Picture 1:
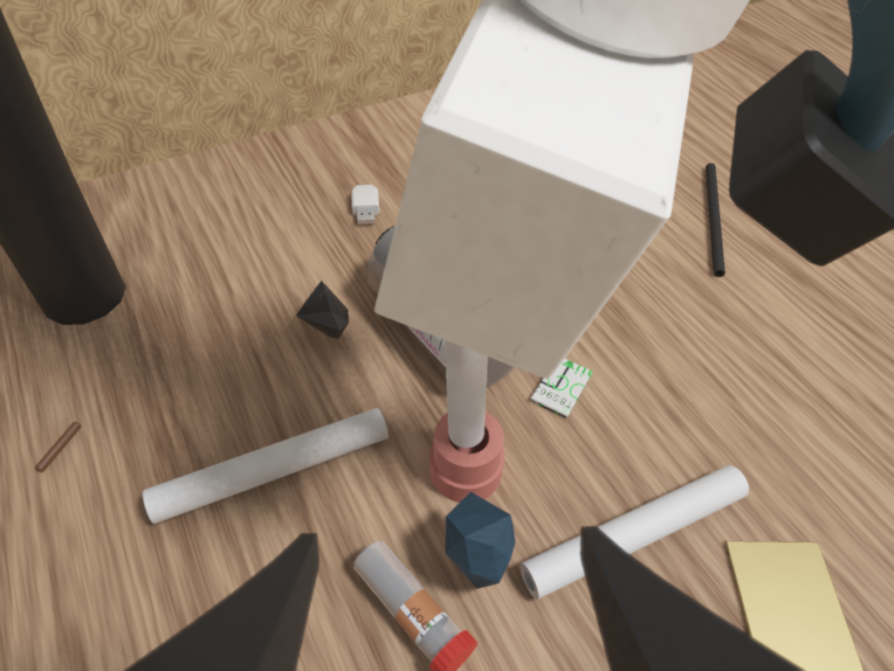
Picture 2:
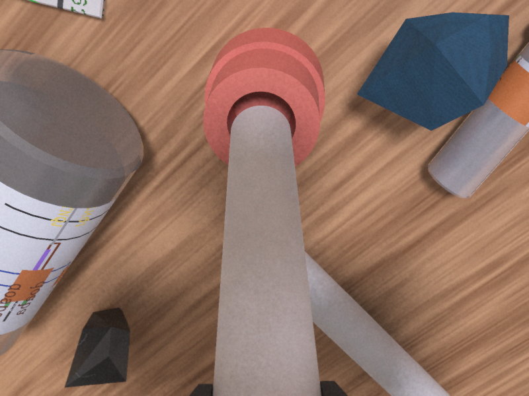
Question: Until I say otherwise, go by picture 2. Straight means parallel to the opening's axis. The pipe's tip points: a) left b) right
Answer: a
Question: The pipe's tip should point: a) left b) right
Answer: b
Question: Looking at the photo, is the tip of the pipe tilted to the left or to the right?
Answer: To the left.
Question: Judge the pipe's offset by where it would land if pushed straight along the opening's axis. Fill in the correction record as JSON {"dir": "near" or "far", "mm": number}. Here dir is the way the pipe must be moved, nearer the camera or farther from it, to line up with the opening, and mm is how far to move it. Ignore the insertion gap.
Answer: {"dir": "near", "mm": 1}
